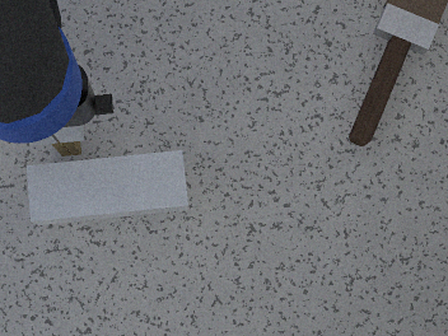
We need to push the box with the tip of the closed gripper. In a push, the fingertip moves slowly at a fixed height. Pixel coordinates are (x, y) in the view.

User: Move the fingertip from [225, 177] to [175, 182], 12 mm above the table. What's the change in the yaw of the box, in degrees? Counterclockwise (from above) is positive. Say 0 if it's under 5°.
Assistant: 0
